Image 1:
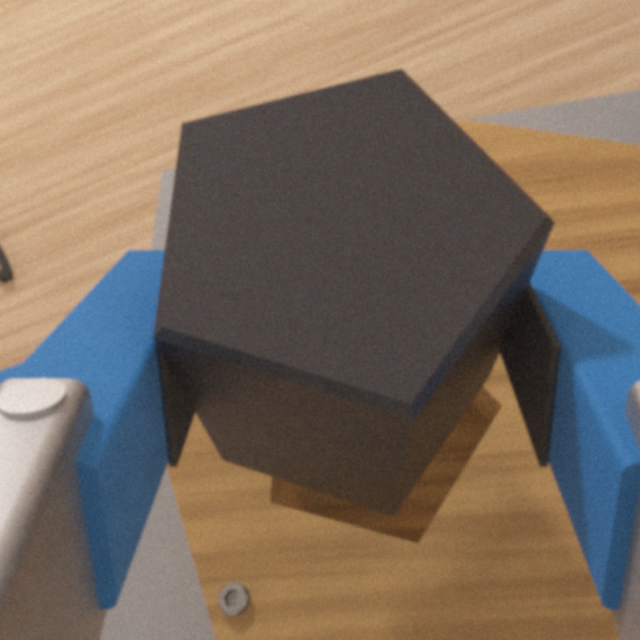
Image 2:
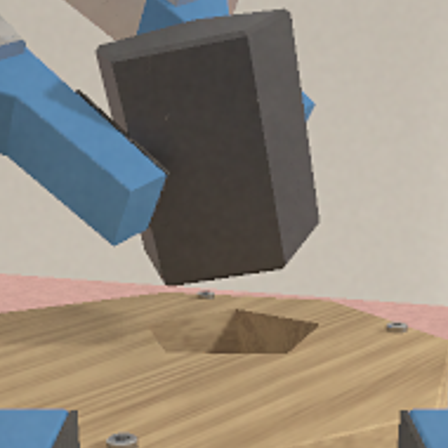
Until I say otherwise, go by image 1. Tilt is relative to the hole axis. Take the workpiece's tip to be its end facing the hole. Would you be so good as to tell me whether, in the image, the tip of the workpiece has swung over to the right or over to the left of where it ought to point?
It has swung 14° over to the left.
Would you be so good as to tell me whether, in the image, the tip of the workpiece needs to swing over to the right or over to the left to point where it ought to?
It needs to swing 14° over to the right.
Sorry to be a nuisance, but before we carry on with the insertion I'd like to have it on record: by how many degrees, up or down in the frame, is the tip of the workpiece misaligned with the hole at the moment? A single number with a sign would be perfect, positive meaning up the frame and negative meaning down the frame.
+2°
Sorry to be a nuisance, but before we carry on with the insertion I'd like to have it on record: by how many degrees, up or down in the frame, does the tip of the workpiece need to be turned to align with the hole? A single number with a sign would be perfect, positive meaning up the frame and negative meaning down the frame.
-2°
